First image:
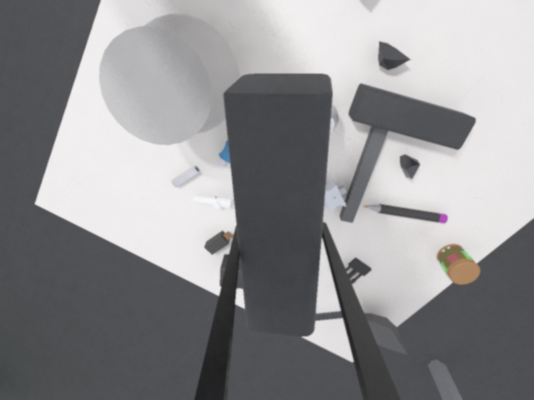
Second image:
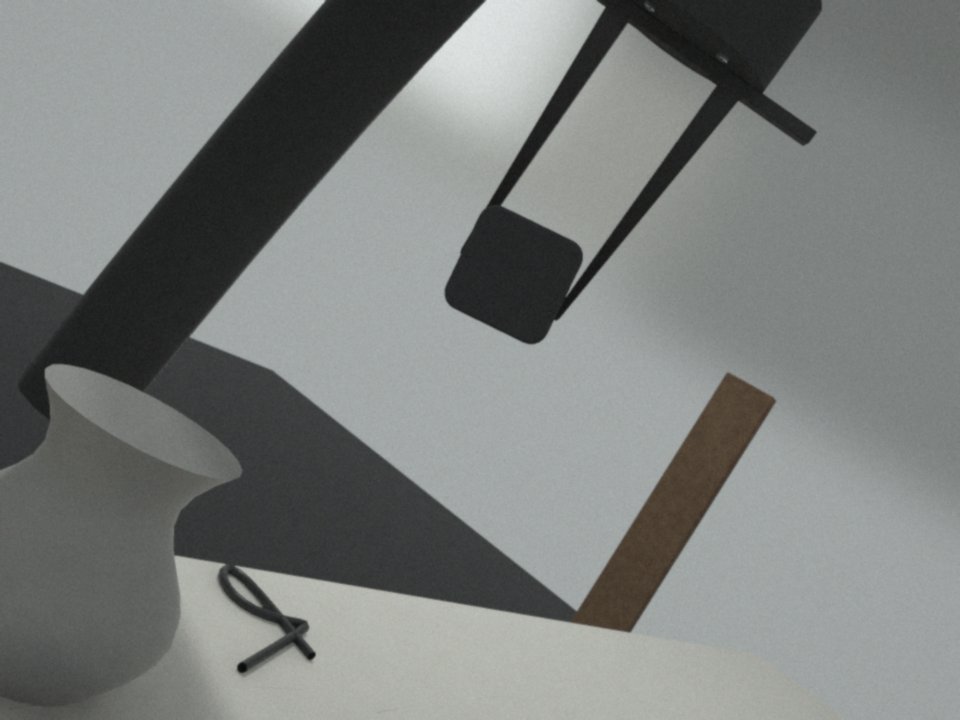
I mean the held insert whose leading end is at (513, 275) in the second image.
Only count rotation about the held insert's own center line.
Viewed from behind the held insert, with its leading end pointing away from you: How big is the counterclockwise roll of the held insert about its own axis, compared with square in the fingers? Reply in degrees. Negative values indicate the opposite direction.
-9
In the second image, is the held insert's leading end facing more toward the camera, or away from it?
Toward
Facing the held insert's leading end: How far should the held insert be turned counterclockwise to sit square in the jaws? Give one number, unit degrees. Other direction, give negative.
-9
